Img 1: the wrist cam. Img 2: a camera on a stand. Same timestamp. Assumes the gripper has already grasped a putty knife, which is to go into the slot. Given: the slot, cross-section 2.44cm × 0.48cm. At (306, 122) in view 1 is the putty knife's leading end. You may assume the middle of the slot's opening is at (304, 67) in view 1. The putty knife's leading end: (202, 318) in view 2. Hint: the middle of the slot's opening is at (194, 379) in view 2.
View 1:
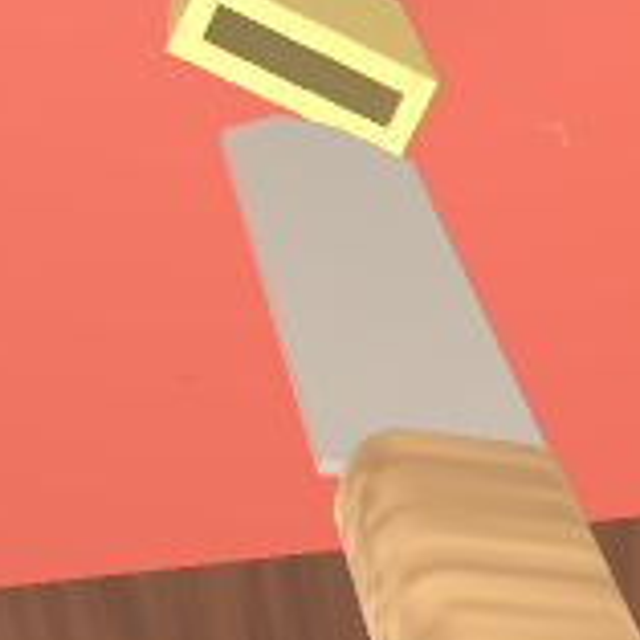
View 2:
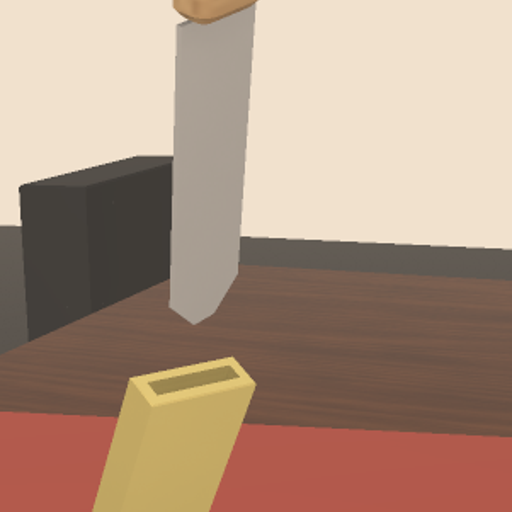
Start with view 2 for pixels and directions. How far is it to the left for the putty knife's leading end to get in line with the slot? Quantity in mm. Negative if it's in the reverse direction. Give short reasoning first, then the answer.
Leading end at (202, 318), slot at (194, 379)
Gap along the axis ≈ 16.8 mm
Pushed straight in, it lands at (185, 373)
Its miss has a component of 10.5 px to the left
Scale that way ≈ 4.13 px/mm
Offset = 10.5 / 4.13 = 2.5 mm
Answer: -2.5

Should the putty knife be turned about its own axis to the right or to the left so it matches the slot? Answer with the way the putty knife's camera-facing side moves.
Left

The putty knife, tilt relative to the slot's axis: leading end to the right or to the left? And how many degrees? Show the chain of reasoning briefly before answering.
Leading end at (202, 318)
50 mm back along its center line: (212, 122)
If it were straight, that would be at (263, 128)
The difference has a component of 50.7 px to the left
At about 4.82 px/mm, that's 50.7 / 4.82 = 10.5 mm
Its rear end leans asin(10.5 / 50) = 12° that way, so its leading end points to the right
Answer: Right, 12°

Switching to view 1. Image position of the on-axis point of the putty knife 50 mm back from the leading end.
(389, 339)

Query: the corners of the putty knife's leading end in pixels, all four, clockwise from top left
(278, 114), (335, 124), (334, 130), (276, 120)

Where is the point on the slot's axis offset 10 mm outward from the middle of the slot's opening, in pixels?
(308, 84)

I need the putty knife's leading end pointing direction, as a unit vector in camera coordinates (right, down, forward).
[-0.29, -0.45, 0.84]

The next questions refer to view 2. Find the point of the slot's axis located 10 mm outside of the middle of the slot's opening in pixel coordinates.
(204, 348)

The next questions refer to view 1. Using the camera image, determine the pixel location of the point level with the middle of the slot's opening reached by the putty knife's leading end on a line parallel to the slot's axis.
(300, 91)
